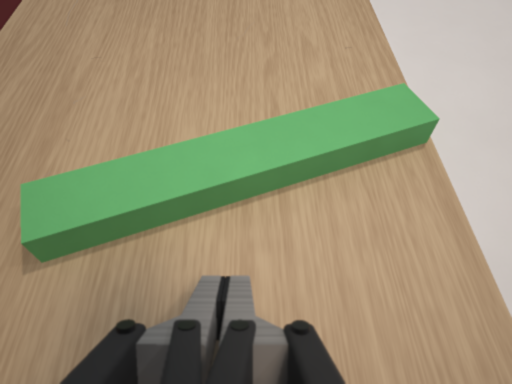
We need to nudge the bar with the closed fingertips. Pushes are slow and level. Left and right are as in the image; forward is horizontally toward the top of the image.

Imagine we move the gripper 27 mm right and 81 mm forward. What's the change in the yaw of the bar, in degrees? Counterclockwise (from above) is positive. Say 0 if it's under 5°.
11

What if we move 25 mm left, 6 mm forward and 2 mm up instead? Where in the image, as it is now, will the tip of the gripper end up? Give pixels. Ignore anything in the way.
(157, 274)
